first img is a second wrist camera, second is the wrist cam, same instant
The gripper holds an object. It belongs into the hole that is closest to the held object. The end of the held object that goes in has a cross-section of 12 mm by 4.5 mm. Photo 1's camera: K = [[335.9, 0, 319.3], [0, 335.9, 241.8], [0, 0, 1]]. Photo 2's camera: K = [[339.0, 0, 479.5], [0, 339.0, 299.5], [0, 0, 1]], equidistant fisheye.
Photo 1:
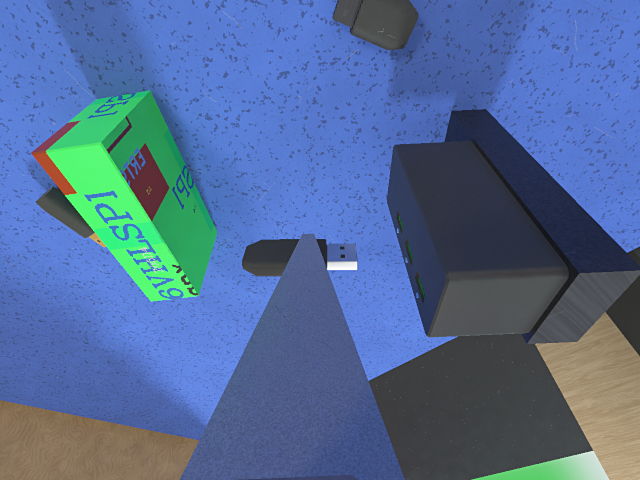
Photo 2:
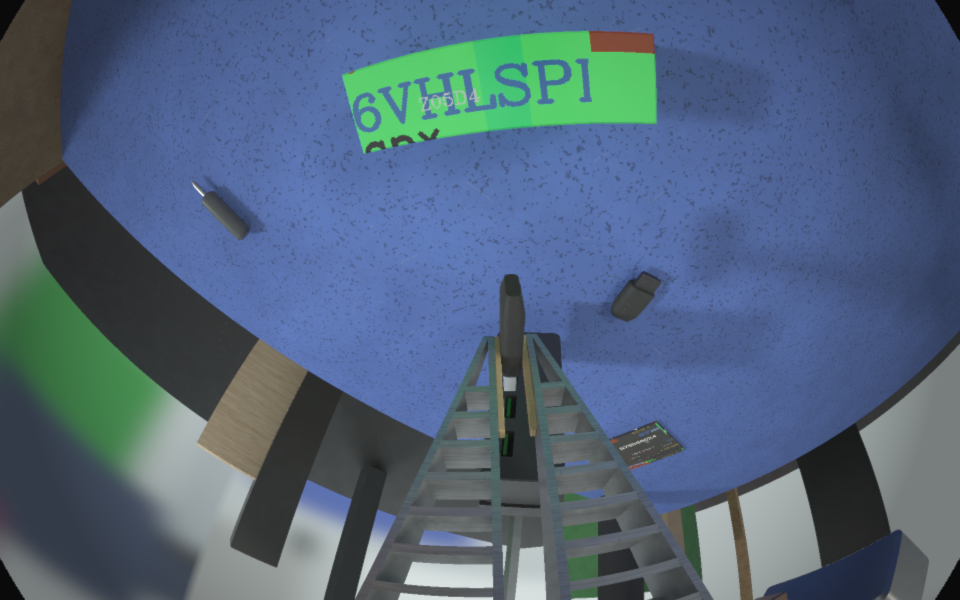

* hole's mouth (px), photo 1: [408, 251]
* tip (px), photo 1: [356, 256]
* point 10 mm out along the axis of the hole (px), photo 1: [384, 252]
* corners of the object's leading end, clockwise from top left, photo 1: [355, 243], [357, 261], [357, 270], [355, 251]
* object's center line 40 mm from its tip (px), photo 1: [258, 257]
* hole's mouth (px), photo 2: [510, 406]
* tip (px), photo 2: [509, 379]
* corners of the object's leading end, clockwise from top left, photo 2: [502, 367], [513, 367], [515, 391], [504, 391]
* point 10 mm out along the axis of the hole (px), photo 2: [511, 393]
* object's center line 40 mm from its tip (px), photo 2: [511, 298]
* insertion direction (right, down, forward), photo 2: [0.05, 0.77, 0.64]
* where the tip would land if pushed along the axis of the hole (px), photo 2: [508, 407]
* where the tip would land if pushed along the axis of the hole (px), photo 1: [408, 253]

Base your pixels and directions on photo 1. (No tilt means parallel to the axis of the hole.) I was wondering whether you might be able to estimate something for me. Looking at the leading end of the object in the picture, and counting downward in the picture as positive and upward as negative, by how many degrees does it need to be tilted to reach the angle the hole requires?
-2°

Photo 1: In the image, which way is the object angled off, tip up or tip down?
Tip down

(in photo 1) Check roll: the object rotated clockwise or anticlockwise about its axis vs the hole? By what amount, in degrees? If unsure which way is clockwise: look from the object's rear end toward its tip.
anticlockwise, 7 degrees

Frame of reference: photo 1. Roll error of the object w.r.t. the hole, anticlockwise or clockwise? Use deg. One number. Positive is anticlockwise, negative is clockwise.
7

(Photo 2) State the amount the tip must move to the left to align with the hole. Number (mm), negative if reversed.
-1.0
